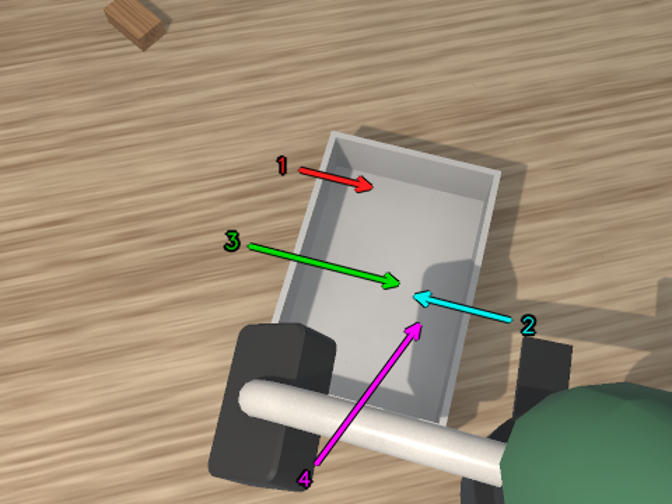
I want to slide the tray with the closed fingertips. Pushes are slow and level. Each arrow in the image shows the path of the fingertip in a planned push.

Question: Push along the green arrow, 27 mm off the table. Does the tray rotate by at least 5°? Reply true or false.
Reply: false
